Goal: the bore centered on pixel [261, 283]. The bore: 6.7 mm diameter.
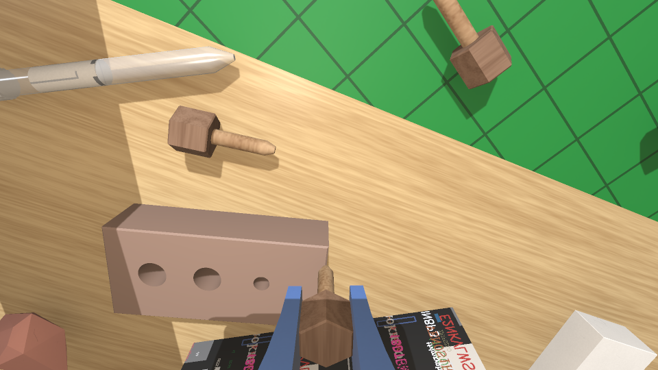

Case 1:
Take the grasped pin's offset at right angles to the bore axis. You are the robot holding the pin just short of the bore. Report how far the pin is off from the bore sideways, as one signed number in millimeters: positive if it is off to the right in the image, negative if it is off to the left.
+25.2 mm

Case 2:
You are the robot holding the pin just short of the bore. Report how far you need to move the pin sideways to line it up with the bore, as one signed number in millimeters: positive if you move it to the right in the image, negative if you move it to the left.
-25.2 mm

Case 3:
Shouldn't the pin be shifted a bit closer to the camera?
No

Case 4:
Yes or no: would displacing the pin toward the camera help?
No

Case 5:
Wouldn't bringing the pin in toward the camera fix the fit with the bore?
No
